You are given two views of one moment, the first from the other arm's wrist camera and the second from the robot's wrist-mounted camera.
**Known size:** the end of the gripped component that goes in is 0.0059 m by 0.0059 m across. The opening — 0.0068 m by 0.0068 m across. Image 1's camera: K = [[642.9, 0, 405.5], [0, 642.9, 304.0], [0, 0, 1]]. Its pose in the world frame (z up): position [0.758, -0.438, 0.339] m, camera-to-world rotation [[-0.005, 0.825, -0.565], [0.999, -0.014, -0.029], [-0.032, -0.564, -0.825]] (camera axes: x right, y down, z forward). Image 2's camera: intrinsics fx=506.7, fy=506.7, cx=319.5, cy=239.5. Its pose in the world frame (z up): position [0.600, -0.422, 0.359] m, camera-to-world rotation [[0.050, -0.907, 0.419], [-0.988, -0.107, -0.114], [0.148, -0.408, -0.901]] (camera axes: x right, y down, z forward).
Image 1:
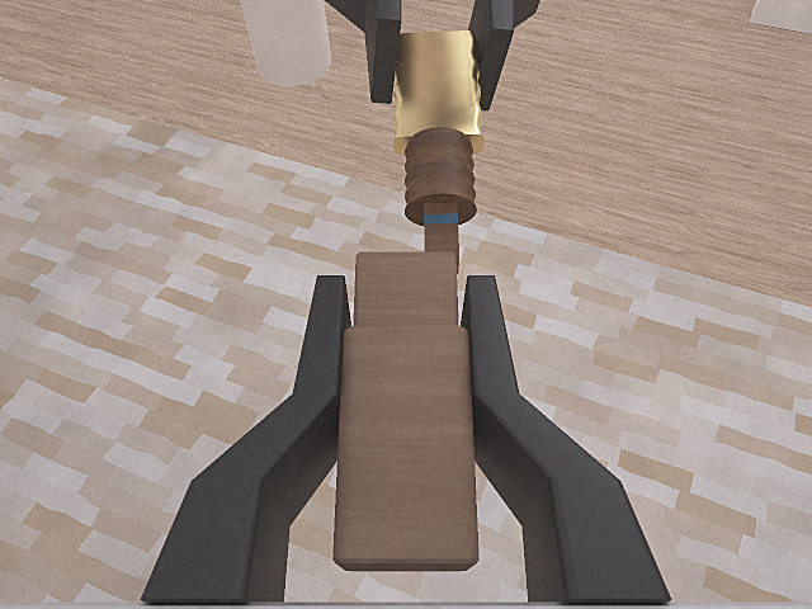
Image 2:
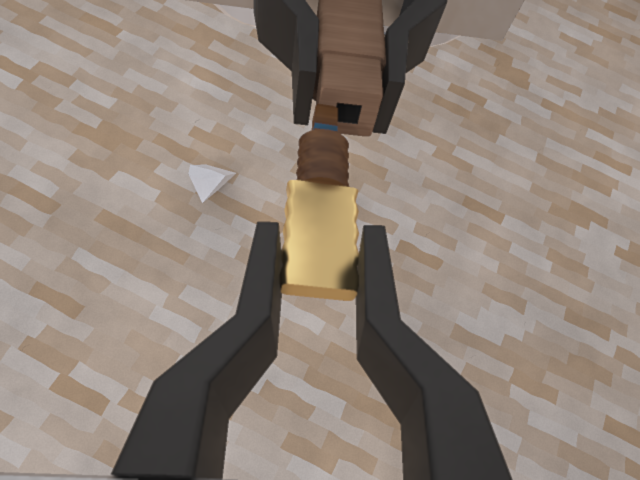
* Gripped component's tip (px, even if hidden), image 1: (442, 273)
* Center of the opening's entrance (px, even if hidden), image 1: (406, 274)
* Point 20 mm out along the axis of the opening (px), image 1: (406, 180)
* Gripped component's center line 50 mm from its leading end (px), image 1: (436, 61)
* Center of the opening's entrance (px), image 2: (347, 113)
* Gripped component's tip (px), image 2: (324, 110)
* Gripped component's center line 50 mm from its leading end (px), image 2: (319, 269)
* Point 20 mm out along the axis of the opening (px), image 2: (347, 168)
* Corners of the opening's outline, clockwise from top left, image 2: (337, 102), (362, 105), (357, 124), (333, 121)
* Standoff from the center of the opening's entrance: 0.2 mm
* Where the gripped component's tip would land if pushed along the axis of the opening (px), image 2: (324, 110)
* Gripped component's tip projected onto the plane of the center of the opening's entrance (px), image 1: (442, 273)
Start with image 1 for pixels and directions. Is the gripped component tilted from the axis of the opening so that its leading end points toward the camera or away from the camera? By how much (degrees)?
0°
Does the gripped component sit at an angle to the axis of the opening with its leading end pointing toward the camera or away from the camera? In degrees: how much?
0°
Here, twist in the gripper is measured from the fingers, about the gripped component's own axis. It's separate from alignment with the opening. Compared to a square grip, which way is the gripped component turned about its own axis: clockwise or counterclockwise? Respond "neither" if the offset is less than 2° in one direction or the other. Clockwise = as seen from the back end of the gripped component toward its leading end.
Clockwise
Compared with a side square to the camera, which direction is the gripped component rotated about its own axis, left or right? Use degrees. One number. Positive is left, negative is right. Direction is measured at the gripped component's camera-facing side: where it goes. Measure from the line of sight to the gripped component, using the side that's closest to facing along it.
-1
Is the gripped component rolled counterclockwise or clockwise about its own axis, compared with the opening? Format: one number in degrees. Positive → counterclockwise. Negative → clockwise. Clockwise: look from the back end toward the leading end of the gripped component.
-3
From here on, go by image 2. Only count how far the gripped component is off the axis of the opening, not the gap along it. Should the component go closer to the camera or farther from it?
Farther
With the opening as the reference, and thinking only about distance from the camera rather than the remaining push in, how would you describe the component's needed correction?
Further from the camera
